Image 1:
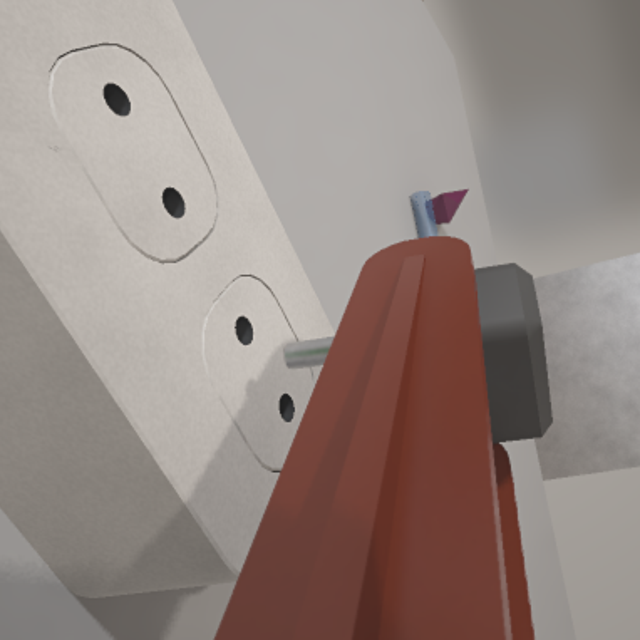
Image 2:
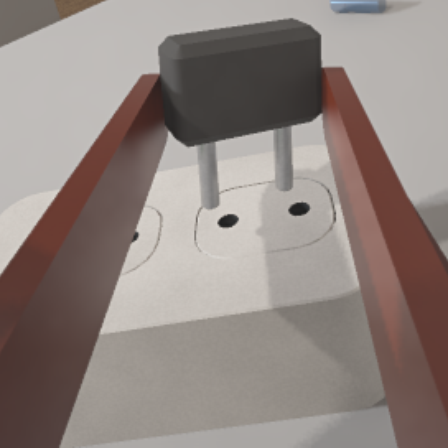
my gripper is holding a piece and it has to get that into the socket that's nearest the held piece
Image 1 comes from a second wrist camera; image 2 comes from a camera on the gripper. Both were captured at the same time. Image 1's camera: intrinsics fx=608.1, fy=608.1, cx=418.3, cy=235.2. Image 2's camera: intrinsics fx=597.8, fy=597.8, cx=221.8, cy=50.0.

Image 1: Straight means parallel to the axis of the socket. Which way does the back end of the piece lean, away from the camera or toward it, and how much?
Away from the camera, 10 degrees.
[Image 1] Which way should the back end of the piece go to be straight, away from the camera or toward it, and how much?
Toward the camera, 10 degrees.
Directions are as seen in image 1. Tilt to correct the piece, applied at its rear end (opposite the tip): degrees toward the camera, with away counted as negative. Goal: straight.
10°
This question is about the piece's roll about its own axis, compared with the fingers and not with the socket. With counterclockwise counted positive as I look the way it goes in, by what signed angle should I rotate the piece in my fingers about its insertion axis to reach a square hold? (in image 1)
-24°
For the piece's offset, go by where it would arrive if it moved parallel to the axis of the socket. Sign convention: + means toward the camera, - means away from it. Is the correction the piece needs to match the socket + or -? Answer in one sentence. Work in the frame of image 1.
The correction is -.
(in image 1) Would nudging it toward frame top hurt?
No
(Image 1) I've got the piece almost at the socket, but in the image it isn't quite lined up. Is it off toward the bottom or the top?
bottom
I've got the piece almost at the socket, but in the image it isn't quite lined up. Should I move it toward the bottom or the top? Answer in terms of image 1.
top
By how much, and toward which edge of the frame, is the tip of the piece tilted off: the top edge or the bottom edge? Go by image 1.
4° toward the top edge
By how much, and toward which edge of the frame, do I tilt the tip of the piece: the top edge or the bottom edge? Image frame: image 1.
4° toward the bottom edge
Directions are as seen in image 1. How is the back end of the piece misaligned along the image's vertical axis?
Tilted down
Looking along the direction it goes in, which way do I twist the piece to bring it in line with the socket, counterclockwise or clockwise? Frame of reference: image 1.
Twist it 23° clockwise.
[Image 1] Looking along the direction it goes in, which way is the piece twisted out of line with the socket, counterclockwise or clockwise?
It's twisted 23° counterclockwise out of line.
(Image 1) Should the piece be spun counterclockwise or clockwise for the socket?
Clockwise
